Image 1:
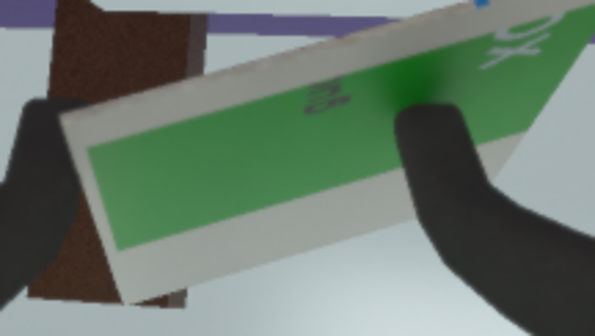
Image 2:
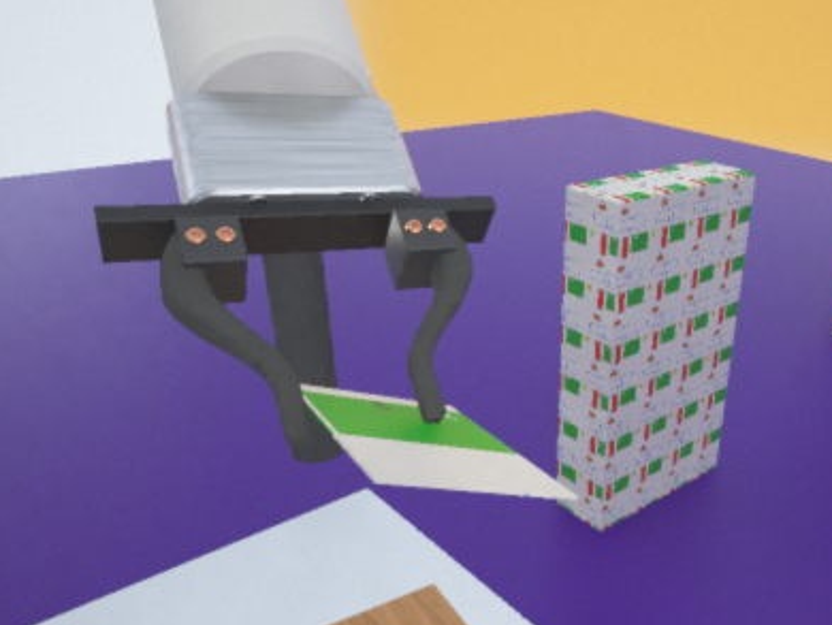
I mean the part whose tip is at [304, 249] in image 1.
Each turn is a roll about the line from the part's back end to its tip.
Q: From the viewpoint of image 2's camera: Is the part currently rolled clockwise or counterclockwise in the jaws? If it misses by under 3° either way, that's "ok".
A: Clockwise

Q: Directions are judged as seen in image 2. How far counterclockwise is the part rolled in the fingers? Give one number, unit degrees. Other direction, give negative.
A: -17

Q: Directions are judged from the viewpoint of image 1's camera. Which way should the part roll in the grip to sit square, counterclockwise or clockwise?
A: Clockwise

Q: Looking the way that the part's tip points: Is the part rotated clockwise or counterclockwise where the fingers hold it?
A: Counterclockwise
